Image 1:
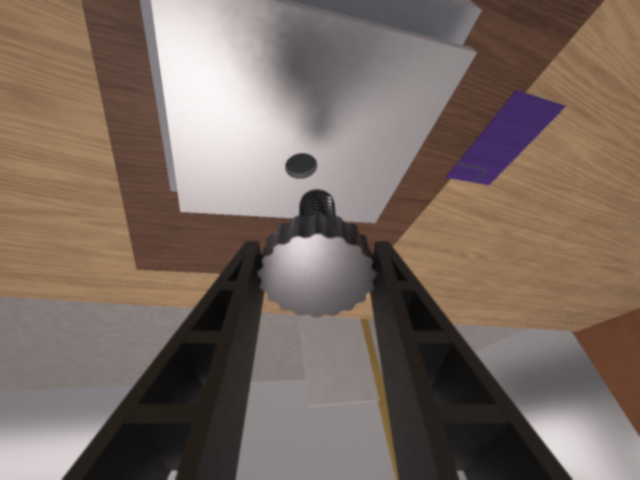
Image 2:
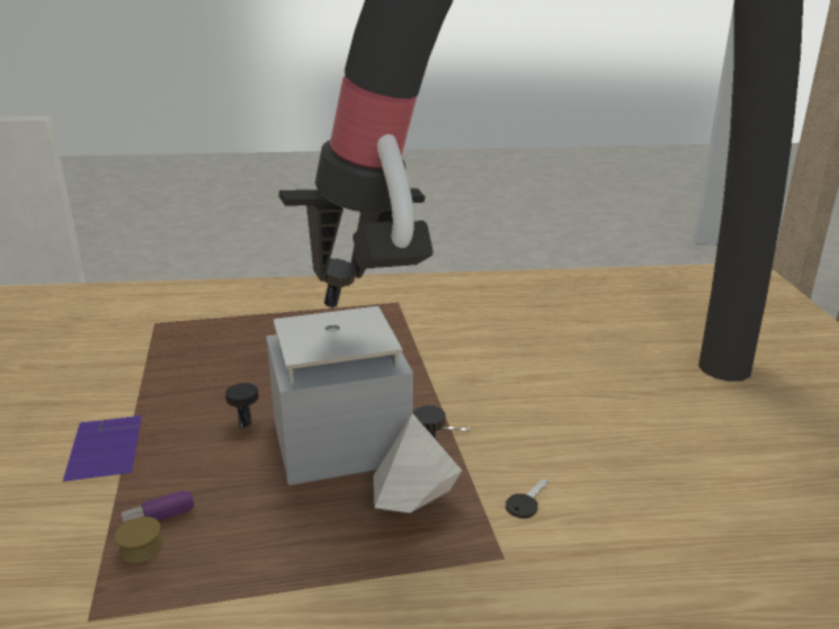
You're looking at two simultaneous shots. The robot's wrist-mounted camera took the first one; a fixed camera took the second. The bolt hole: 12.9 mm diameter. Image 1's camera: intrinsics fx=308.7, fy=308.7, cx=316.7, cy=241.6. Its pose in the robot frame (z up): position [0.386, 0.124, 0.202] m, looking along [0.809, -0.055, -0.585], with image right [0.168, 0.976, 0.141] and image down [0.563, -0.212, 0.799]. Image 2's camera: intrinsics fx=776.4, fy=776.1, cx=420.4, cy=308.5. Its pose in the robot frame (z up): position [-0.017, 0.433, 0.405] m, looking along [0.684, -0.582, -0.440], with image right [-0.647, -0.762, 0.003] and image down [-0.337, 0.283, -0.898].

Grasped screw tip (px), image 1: (317, 203)
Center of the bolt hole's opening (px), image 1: (301, 166)
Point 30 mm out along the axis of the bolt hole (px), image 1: (311, 225)
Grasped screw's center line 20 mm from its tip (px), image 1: (317, 241)
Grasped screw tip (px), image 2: (330, 303)
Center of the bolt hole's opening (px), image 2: (332, 328)
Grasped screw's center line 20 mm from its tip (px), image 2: (335, 283)
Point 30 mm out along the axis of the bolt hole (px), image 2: (330, 295)
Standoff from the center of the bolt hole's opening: 25.3 mm
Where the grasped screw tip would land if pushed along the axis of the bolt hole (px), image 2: (332, 331)
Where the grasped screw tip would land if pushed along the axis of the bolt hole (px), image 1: (307, 155)

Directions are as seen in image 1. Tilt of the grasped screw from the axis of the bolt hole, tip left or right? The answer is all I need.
Right

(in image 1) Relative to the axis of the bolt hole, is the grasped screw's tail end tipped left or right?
Left

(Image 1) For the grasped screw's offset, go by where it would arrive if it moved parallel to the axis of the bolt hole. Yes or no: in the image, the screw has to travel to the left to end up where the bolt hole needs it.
Yes

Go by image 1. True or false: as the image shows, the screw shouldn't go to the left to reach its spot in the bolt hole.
False

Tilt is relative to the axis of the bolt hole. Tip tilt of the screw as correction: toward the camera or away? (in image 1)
As correction, the tip should be tilted 15° toward the camera.

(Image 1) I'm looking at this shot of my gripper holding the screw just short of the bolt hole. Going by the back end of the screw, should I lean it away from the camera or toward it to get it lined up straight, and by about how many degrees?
Away from the camera, 15°

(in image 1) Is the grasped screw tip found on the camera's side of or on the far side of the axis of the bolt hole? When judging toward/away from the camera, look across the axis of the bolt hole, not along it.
Camera's side

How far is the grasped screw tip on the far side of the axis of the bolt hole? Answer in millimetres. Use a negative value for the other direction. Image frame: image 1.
-4.7
